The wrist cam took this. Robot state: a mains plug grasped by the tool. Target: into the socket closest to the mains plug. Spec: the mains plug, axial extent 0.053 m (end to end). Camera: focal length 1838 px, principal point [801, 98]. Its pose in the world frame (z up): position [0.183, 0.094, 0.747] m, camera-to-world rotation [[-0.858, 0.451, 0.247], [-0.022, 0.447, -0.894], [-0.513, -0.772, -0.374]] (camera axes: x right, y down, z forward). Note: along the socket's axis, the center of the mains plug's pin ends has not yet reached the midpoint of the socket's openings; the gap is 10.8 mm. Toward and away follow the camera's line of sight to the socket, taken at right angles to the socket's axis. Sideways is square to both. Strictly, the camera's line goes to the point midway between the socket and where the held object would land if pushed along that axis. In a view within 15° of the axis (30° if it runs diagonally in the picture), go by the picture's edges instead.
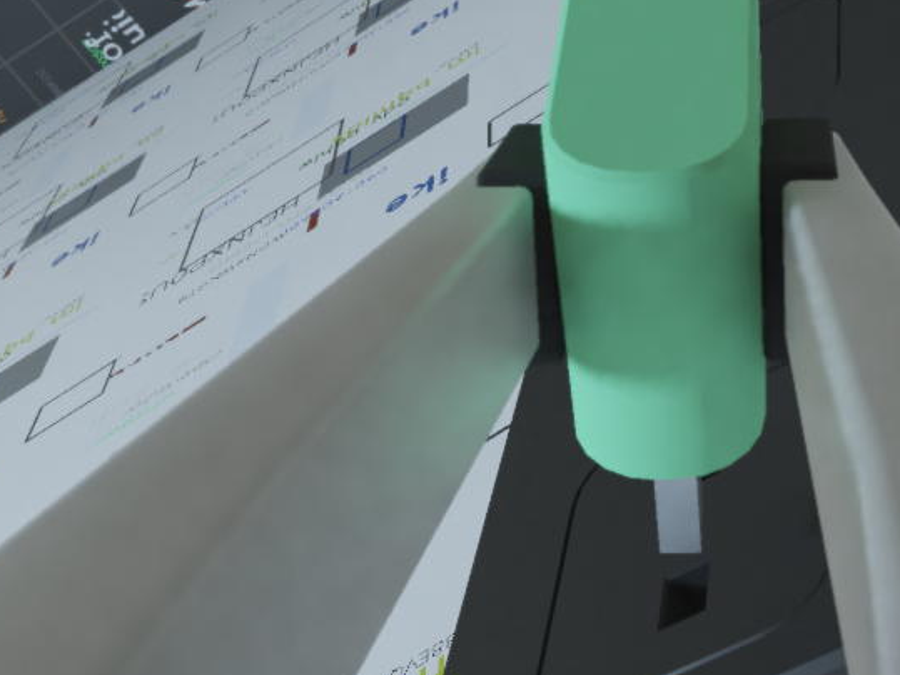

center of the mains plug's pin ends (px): [685, 451]
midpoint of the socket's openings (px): [692, 523]
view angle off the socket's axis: 59°
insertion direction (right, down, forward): [0.51, 0.77, 0.37]
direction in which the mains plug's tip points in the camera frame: [0.01, 0.82, 0.57]
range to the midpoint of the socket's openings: 20.5 cm
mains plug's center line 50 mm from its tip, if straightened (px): [399, 77]
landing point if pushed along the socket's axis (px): [740, 522]
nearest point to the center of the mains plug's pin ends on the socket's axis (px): [638, 454]
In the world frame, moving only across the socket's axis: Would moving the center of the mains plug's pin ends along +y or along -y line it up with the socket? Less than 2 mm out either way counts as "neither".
-y
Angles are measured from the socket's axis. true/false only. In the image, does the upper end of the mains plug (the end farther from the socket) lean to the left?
false
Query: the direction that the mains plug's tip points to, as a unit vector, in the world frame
[0.50, -0.14, -0.85]
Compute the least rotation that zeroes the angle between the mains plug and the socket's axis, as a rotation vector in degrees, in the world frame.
[8, 30, 0]
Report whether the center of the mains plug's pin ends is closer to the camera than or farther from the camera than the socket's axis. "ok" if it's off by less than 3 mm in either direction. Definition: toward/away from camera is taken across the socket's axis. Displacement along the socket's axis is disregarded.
closer
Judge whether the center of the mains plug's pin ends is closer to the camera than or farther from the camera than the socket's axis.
closer
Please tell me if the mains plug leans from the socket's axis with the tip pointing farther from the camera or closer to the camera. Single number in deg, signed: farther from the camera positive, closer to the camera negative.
22
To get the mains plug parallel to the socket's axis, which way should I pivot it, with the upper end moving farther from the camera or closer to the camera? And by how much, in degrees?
farther, 22°
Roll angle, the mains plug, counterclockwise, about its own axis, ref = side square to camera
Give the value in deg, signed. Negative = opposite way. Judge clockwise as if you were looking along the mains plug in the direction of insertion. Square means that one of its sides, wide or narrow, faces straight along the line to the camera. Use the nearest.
-5
